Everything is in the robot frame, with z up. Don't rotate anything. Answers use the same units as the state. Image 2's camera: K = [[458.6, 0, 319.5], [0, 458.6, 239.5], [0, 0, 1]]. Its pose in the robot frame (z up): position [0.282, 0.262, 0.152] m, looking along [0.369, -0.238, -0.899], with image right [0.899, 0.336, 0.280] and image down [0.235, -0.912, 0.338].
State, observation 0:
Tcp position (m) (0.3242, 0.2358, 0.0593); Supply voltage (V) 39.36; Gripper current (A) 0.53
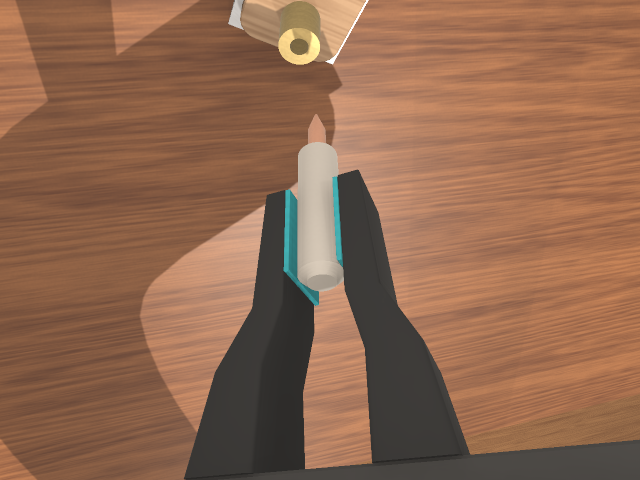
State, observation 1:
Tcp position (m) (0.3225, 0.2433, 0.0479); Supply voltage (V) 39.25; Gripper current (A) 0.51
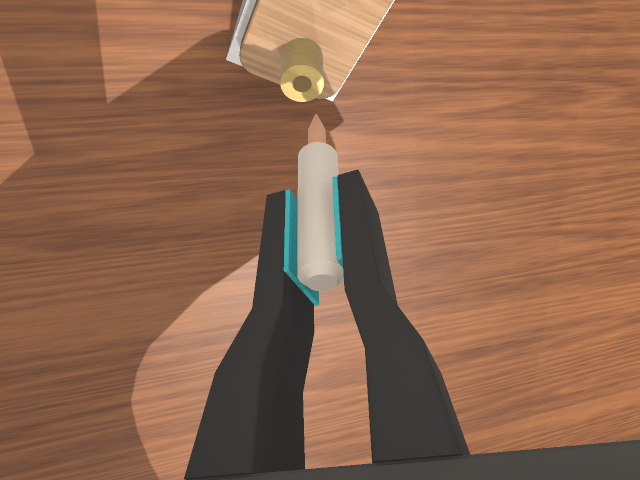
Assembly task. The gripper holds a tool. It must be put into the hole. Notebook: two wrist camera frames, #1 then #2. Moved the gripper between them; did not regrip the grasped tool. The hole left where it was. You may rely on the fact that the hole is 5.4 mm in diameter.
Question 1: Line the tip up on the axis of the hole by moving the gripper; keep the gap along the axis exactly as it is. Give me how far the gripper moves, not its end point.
(-0.0074, 0.0053, 0.0040)
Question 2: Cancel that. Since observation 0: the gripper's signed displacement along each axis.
(-0.0017, 0.0075, -0.0114)
